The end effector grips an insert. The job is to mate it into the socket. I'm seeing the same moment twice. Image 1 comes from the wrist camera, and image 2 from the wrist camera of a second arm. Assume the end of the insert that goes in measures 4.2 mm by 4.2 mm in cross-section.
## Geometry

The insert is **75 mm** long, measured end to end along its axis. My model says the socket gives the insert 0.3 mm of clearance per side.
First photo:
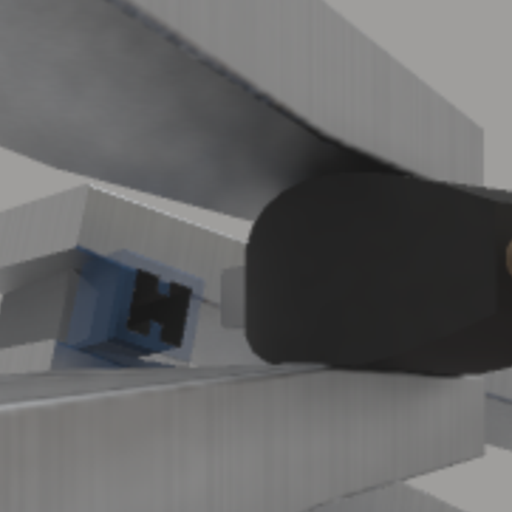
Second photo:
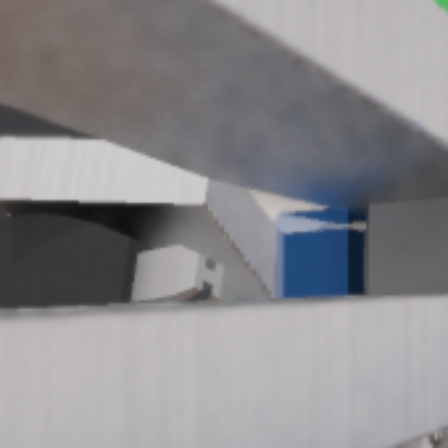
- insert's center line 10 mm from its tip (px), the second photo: (120,292)
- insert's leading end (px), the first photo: (236,302)
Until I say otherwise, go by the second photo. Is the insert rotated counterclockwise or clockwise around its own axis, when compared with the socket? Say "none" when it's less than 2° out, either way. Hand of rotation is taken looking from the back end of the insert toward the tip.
counterclockwise
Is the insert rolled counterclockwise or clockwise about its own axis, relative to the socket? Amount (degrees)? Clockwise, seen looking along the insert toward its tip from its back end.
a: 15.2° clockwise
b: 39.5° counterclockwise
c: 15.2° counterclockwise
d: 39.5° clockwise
c
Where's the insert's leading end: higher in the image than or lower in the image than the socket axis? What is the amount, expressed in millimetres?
0.2 mm lower
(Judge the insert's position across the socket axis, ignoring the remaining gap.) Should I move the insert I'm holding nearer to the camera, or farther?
I should move it farther.
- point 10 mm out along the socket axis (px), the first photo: (231,287)
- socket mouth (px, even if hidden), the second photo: (304,268)
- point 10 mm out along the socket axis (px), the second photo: (208,274)
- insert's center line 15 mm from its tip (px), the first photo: (362,284)
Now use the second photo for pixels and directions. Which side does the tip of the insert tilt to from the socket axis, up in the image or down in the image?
up
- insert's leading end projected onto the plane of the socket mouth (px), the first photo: (175,319)
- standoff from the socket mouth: 8.4 mm
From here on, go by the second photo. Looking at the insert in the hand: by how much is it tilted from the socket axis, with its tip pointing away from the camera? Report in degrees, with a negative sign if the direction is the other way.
+0.6
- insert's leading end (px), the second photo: (209,276)
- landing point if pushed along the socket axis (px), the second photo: (291,271)
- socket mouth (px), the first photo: (159,308)
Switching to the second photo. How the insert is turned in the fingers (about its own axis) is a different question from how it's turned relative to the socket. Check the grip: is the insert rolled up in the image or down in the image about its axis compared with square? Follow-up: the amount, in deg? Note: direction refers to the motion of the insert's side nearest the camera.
0.0°
